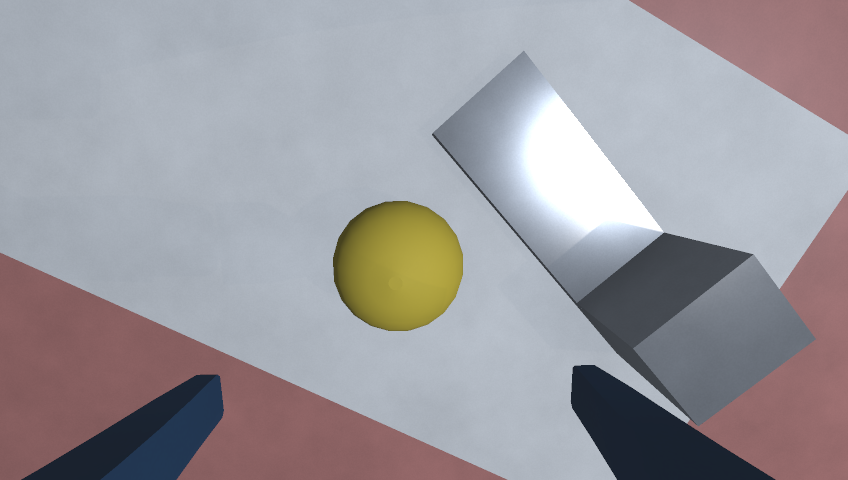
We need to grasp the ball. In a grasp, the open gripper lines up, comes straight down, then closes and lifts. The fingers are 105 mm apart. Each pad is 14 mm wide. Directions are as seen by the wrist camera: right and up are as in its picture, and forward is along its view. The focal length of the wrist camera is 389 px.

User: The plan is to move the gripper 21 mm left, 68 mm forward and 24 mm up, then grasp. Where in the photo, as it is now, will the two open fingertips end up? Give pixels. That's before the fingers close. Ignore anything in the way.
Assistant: (252, 285) and (473, 281)

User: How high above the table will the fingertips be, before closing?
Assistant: 36 mm

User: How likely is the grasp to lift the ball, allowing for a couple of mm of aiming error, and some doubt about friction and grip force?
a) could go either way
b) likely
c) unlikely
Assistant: b
